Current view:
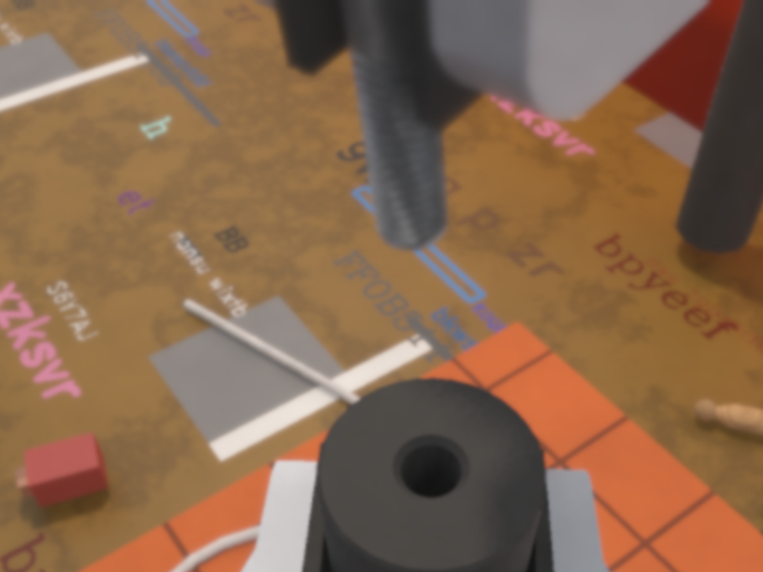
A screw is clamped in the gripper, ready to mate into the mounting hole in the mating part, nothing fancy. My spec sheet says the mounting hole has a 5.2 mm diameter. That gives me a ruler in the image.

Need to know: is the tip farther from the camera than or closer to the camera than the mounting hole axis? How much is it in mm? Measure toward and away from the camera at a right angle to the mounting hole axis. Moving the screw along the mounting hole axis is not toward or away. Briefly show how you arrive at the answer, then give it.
Tip at (412, 226), mounting hole at (431, 467)
Gap along the axis ≈ 29.4 mm
Pushed straight in, it lands at (413, 491)
Its miss has a component of 25.1 px closer to the camera
Scale that way ≈ 10.45 px/mm
Offset = 25.1 / 10.45 = 2.4 mm
=> 2.4 mm closer
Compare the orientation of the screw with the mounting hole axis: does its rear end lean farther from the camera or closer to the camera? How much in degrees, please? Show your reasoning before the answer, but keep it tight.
If it were straight, the screw would be seen about 47° from end-on
It's seen about 47° from end-on
Its rear end leans 47 - 47 = 0°
=> 0°
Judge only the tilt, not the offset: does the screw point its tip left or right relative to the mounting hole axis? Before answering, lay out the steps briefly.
Tip at (412, 226)
10 mm back along its center line: (394, 64)
If it were straight, that would be at (412, 64)
The difference has a component of 17.3 px left
At about 21.96 px/mm, that's 17.3 / 21.96 = 0.8 mm
Its rear end leans asin(0.8 / 10) = 5° that way, so its tip points right
=> Right
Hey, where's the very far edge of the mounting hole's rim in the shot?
(431, 440)
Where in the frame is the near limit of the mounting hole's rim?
(431, 494)
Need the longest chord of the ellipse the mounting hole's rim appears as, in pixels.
62
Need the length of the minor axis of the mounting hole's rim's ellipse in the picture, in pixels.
53
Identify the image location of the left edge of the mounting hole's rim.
(400, 466)
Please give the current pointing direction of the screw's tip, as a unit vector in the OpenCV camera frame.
[0.08, 0.58, 0.81]
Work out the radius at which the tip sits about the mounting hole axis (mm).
2.8
